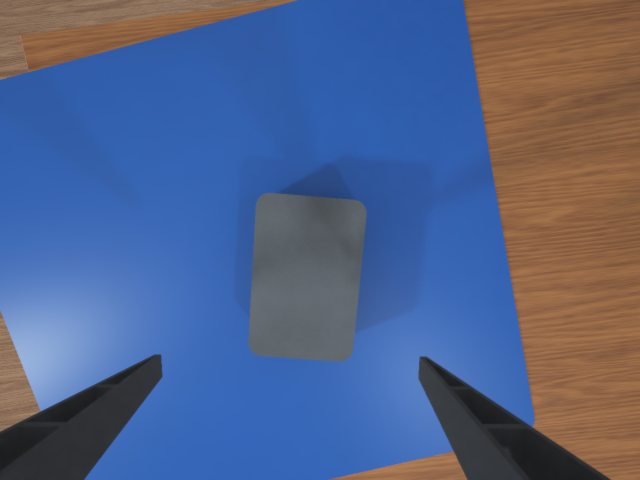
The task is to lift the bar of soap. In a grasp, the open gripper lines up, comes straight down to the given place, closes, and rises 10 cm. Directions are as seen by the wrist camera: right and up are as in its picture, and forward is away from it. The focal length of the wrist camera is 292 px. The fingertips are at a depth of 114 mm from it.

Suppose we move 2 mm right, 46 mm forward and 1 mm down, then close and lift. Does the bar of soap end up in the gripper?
No

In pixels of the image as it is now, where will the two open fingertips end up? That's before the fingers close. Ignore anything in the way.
[210, 330] and [393, 332]
